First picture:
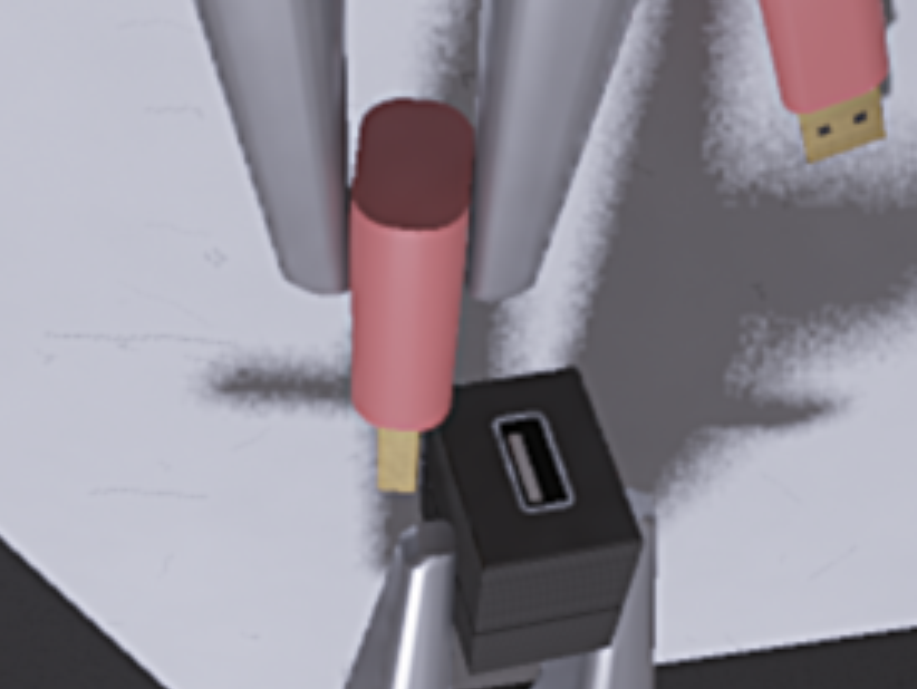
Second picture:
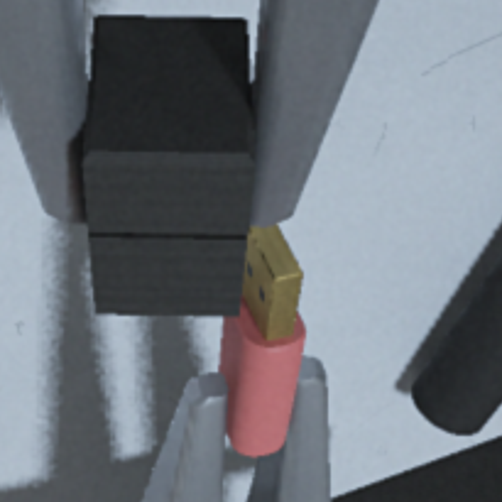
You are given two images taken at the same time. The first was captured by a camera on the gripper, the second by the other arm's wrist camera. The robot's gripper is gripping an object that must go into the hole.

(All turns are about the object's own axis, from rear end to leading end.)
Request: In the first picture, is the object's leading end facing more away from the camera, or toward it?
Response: Away
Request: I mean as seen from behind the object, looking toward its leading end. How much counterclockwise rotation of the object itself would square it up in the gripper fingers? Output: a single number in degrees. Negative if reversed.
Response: 3.4
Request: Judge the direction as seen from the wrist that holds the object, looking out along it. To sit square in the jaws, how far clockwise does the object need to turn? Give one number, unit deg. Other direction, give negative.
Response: -3.4
